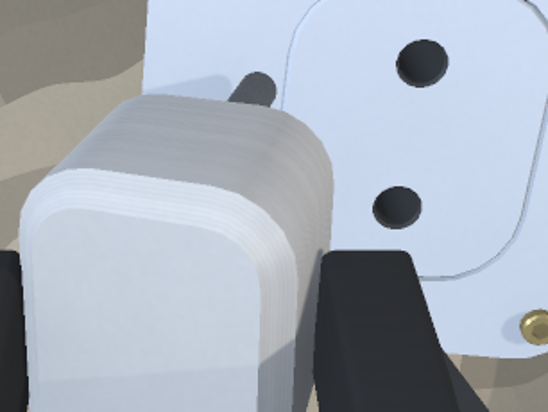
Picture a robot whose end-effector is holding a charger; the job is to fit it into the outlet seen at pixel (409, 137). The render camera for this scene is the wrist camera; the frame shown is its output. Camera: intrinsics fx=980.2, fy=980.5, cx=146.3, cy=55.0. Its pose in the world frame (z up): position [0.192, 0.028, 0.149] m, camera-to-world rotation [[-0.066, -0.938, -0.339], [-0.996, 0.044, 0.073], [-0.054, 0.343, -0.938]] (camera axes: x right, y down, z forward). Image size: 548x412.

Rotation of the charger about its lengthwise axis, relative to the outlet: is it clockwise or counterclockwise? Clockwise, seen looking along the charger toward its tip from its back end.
counterclockwise

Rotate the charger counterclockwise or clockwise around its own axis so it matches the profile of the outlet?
clockwise

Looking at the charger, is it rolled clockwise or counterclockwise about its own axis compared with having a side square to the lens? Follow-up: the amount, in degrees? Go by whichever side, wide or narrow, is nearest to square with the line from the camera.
25° counterclockwise

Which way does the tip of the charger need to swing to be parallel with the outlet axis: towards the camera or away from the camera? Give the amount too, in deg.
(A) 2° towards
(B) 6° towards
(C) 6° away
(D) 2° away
B

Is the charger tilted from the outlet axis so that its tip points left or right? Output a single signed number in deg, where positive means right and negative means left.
+15

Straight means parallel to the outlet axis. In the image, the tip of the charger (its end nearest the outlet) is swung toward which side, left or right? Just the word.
right

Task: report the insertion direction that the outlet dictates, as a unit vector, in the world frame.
[0.00, 0.00, -1.00]

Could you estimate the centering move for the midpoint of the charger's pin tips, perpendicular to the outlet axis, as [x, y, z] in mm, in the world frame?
[1.4, -18.3, 0.0]

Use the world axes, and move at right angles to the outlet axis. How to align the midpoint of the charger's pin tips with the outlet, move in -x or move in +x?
+x

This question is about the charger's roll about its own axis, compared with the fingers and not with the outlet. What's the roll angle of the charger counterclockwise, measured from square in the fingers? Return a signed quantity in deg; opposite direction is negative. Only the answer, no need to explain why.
0

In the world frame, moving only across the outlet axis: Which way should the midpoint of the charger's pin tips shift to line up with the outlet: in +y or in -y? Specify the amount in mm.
18 mm -y
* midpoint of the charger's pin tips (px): (257, 162)
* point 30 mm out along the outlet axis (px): (474, 276)
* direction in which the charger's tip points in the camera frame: [0.33, -0.31, 0.89]
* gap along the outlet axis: 2 mm
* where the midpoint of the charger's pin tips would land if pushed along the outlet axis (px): (256, 154)
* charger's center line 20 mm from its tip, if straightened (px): (267, 251)
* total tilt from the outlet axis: 16°
